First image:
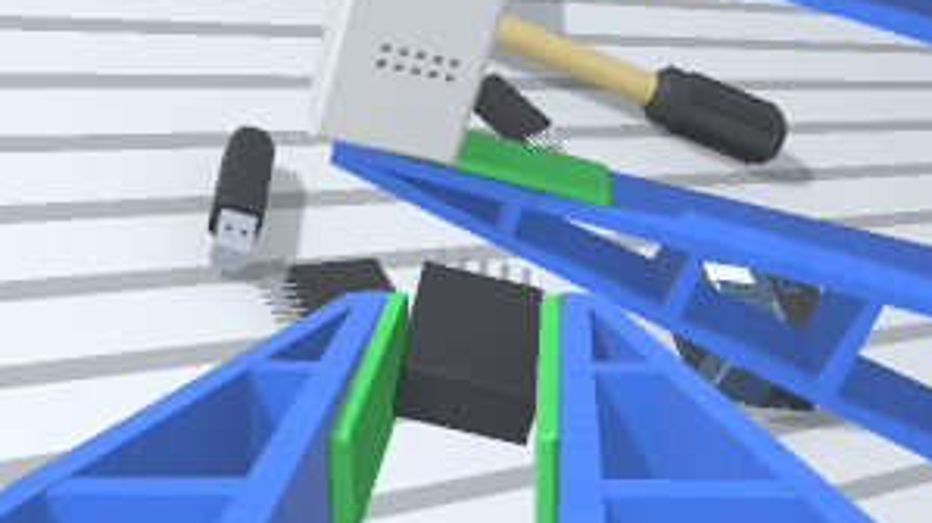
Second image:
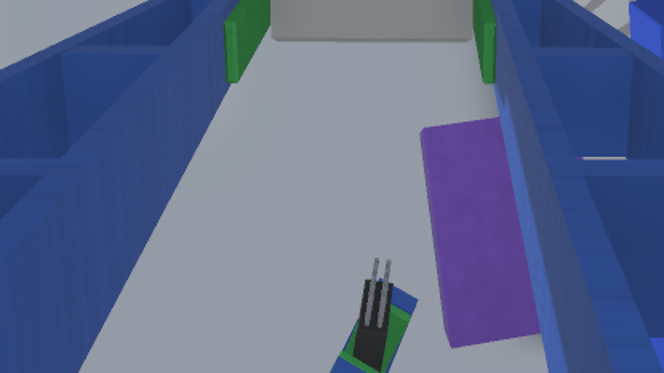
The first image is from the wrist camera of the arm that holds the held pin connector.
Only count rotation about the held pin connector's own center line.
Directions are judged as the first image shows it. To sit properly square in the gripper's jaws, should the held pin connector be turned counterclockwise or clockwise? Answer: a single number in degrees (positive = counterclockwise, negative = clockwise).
15
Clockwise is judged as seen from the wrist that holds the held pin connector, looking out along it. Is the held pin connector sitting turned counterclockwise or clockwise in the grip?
clockwise
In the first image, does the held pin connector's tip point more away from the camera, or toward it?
away
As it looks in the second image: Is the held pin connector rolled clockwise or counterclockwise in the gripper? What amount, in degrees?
counterclockwise, 15°
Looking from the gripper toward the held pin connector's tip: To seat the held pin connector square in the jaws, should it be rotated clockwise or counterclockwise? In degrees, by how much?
counterclockwise, 15°
